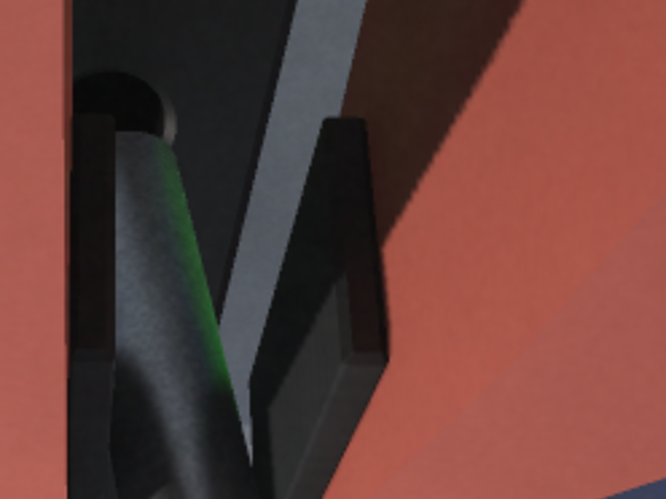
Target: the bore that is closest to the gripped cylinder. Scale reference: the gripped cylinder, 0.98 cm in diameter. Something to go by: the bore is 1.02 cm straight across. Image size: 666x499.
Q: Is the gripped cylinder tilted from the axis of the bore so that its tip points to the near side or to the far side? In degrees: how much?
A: 18 degrees to the near side
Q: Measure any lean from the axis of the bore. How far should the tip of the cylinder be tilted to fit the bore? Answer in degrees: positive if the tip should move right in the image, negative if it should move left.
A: +4°
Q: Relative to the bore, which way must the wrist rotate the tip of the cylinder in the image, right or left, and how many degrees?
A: Right, 4 degrees
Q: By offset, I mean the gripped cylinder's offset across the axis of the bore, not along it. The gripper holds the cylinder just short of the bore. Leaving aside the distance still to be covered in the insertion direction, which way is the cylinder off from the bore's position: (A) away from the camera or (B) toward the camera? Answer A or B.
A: B
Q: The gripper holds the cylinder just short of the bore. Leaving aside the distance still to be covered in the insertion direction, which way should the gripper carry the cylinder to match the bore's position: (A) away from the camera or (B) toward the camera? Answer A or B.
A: A
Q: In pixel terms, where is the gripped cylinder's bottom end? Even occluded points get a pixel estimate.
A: (118, 173)
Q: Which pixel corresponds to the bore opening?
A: (109, 128)
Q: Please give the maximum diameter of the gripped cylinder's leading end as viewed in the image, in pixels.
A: 118
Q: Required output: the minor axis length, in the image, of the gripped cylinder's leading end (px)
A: 78
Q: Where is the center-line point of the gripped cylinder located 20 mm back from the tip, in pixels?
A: (160, 370)
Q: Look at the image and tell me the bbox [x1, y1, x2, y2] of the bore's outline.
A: [53, 75, 166, 177]
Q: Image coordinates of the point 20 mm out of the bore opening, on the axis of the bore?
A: (125, 251)
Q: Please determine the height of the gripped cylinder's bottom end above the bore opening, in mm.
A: 10
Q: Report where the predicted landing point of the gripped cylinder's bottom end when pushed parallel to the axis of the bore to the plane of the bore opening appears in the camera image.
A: (111, 114)
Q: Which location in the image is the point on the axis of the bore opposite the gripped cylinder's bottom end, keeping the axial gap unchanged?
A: (117, 187)
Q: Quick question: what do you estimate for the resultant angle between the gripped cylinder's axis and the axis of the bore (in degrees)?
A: 19
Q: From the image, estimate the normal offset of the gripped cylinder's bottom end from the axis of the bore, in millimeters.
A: 1
